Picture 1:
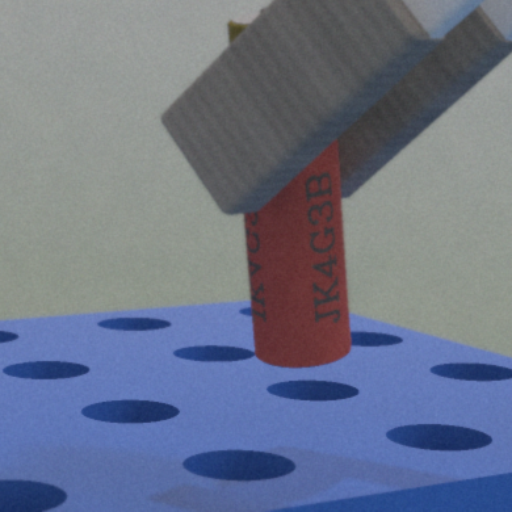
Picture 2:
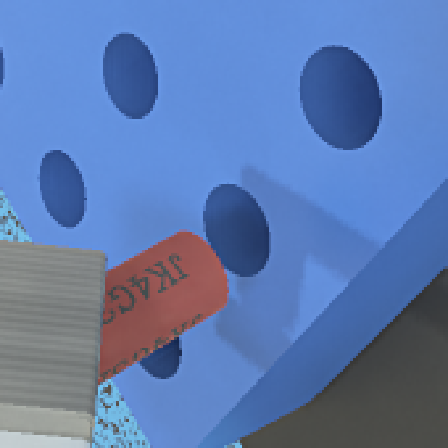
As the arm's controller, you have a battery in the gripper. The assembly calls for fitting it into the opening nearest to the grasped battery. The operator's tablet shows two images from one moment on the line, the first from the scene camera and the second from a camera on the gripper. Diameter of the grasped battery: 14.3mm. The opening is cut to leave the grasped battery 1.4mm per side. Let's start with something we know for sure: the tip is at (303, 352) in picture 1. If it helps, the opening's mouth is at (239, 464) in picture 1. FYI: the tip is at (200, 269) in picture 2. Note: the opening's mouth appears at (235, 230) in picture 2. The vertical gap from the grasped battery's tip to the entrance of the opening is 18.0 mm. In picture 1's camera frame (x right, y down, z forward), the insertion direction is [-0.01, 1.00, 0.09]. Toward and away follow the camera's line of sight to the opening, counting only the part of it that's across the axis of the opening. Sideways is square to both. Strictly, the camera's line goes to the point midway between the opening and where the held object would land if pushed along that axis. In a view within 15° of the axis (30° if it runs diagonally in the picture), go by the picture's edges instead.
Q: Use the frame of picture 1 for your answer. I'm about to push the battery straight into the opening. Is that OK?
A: No. Tilt the battery's tail end 5.2 degrees to the right and 9.1 degrees further from the camera, pivoting on its tip. Move the battery 9.3 mm to the left and 2.5 mm further from the camera. Then push it straight in.
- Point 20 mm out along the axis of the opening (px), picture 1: (240, 334)
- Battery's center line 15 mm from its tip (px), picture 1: (295, 255)
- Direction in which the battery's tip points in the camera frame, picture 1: [0.09, 0.97, 0.24]
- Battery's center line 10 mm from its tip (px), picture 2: (154, 296)
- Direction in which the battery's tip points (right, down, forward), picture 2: [0.76, -0.29, 0.58]
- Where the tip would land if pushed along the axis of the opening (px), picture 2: (275, 241)
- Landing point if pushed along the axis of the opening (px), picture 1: (301, 471)
